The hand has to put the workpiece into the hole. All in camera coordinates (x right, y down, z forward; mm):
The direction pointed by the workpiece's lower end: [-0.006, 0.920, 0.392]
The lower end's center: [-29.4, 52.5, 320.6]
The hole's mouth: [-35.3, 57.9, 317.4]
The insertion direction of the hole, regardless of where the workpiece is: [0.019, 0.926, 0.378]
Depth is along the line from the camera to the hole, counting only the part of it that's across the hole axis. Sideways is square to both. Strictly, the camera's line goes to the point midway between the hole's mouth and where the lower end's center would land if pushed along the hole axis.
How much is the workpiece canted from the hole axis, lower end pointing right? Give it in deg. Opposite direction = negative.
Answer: -1
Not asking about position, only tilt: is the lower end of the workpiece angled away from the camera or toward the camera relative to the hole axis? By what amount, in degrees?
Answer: Away, 1°
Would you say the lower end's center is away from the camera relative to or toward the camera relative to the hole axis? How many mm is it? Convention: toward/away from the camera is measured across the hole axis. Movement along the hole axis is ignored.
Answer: Away, 4.2 mm
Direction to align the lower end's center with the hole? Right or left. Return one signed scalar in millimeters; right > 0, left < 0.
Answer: -6.6
